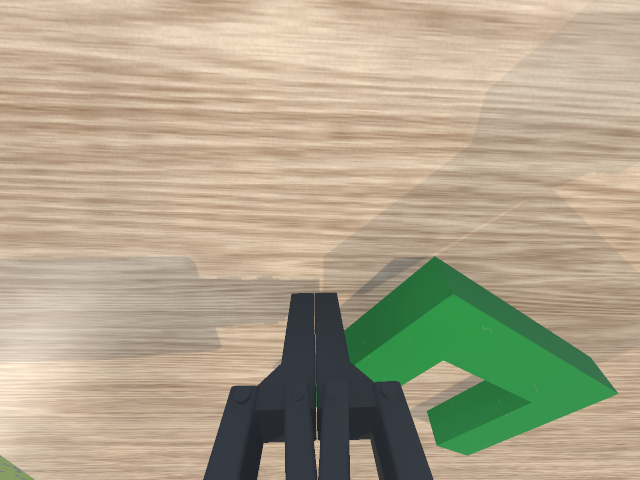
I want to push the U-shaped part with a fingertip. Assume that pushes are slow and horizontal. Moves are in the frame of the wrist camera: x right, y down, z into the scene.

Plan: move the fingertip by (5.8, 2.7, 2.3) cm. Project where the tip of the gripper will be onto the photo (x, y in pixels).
(441, 358)

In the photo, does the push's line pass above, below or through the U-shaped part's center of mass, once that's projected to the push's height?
Through it

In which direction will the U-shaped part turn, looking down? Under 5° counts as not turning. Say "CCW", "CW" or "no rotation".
no rotation

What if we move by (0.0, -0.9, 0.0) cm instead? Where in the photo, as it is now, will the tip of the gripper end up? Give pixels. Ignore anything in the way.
(314, 288)
